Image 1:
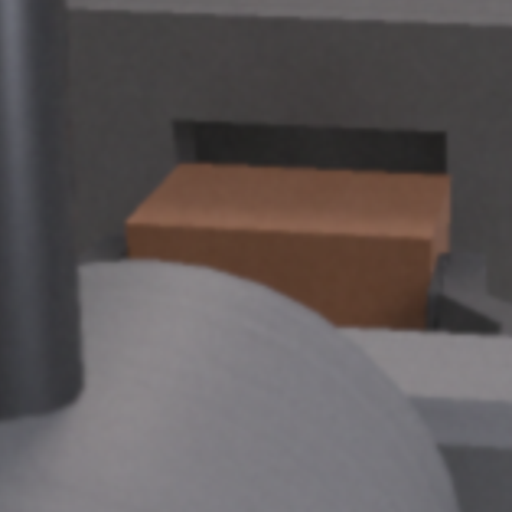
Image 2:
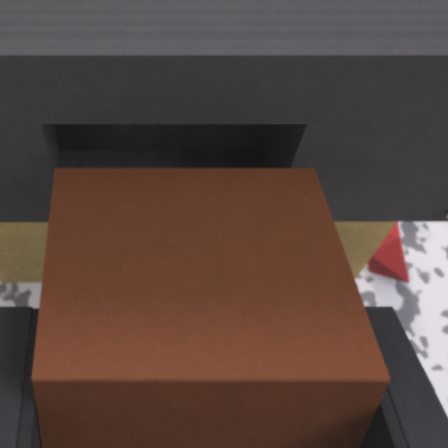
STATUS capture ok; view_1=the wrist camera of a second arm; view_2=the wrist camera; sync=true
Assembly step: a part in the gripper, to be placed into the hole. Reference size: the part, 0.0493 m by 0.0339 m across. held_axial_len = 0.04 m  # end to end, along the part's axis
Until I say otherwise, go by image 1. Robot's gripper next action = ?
Tilt the part's back end 3.9° to the right and 13.8° further from the camera, pivoting on its leading end. Move the part 3.0 mm to the left and 3.5 mm nearer to the camera. Then guide it straight in.
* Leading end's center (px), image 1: (315, 261)
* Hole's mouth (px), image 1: (312, 212)
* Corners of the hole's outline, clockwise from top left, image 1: (171, 119), (447, 131), (444, 300), (188, 286)
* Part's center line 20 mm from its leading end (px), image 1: (298, 294)
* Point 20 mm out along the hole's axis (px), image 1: (296, 268)
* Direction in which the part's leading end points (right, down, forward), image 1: [0.10, -0.45, 0.89]
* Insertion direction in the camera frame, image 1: [0.11, -0.65, 0.75]
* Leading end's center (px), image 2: (179, 227)
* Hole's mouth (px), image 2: (168, 171)
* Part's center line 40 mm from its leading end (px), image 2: (201, 437)
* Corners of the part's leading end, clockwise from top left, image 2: (54, 167), (314, 167), (287, 278), (62, 278)
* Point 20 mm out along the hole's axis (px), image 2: (174, 264)
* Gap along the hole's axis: 10.4 mm
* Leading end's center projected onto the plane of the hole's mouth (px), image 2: (176, 181)
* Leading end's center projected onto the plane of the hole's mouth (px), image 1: (322, 232)

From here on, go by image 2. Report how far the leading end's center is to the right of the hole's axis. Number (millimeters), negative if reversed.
1.5

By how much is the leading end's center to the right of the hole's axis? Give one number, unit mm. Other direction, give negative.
1.5

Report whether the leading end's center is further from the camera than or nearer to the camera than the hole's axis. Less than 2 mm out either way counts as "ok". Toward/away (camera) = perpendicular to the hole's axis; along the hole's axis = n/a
Further
